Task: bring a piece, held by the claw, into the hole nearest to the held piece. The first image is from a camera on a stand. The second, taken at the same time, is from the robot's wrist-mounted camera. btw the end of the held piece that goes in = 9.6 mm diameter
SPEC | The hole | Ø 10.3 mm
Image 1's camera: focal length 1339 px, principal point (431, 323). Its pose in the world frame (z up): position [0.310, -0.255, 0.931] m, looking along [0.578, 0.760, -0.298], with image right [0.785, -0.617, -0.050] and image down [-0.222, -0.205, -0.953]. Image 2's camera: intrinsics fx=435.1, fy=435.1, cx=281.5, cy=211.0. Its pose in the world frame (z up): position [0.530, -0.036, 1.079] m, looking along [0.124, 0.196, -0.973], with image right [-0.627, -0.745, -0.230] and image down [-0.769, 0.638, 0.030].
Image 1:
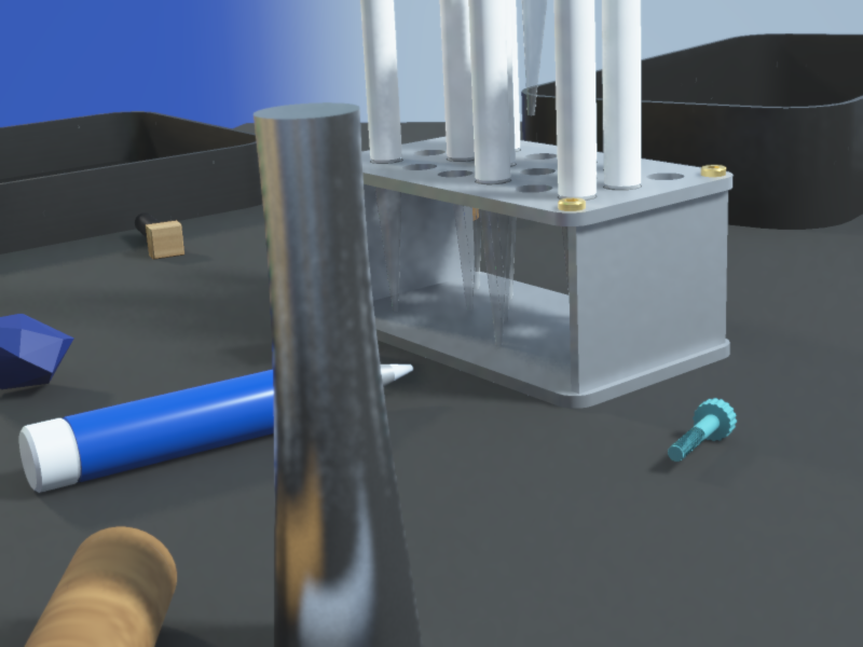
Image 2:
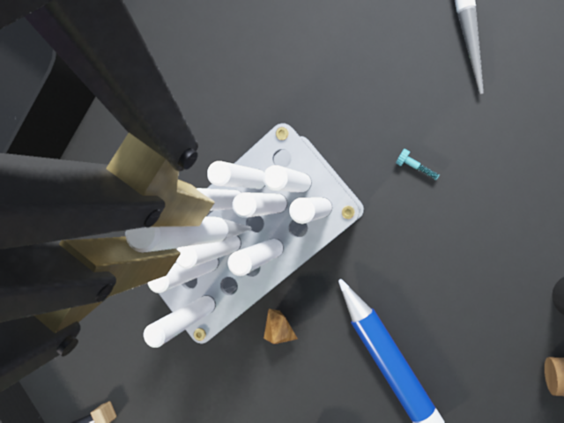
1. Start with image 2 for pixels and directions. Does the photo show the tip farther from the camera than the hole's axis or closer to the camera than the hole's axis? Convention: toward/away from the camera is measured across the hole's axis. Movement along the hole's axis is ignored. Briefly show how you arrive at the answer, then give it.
Image 2: tip at (249, 228), hole at (254, 223)
Image 1: tip at (530, 115), hole at (537, 171)
Let g be the gap along the axis, d the offset away from image 2's camera, and s the offset downward in image 2
s ≈ 1.9 mm
In image 2 it looks 3.1 mm out along the axis: 0.3 g + 0.96 d - 0.01 s = 3.1
In image 1 it looks 15.8 mm out along the axis: 0.98 g + 0.19 d - 0.05 s = 15.8
Solving: g = 16.6 mm, d = -1.9 mm
So: Closer
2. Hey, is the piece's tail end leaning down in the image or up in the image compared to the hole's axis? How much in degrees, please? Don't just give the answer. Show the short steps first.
Tip at (249, 228)
50 mm back along its center line: (214, 230)
If it were straight, that would be at (210, 237)
The difference has a component of 6.2 px up in the image
At about 2.62 px/mm, that's 6.2 / 2.62 = 2.4 mm
Its tail end leans asin(2.4 / 50) = 3° that way, so its tip points down in the image
So: Up, 3°
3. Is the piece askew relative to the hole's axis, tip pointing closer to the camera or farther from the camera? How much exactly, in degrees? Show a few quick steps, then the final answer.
If it were straight, the piece would be seen about 18° from end-on
It's seen about 15° from end-on
Its tail end leans 18 - 15 = 3° closer to the camera, so its tip points farther from the camera
So: Farther, 3°
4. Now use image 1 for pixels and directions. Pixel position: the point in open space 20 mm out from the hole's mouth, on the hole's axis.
(535, 101)
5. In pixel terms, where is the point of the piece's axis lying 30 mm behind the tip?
(534, 5)
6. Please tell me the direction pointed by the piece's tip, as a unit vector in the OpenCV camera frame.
[-0.01, 0.94, 0.34]
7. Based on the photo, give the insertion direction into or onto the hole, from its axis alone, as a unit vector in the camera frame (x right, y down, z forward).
[0.05, 0.95, 0.30]
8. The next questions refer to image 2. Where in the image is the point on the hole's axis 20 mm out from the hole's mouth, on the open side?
(242, 225)
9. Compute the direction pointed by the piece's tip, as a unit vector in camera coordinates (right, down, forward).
[0.19, 0.03, 0.98]
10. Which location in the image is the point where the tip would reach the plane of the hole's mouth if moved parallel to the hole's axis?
(258, 226)
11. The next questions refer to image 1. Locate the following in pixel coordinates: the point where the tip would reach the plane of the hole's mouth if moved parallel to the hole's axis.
(532, 173)
